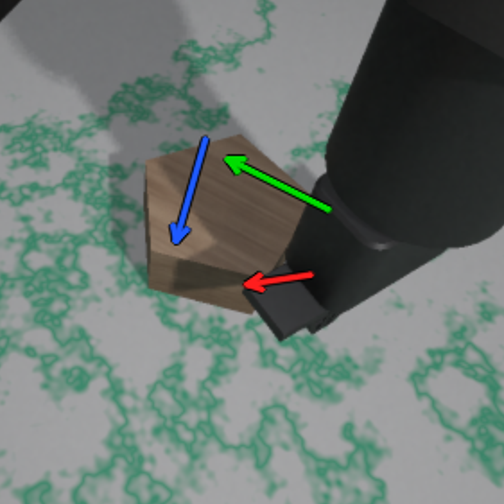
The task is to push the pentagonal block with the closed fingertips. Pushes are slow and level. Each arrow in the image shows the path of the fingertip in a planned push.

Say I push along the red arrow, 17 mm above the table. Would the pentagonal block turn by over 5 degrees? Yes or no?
Yes
